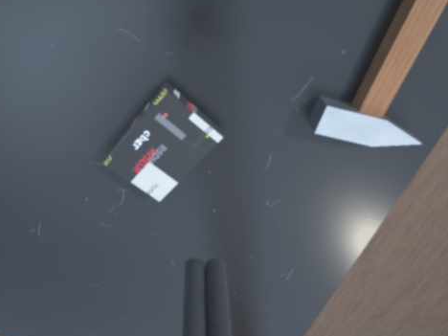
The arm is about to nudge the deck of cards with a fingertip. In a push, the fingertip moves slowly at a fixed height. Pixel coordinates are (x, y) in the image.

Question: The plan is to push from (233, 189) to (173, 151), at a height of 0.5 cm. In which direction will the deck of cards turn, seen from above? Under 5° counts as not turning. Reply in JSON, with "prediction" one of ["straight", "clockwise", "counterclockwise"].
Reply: {"prediction": "straight"}

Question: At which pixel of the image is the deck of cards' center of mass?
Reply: (162, 146)

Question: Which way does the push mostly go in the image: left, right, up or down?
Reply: left
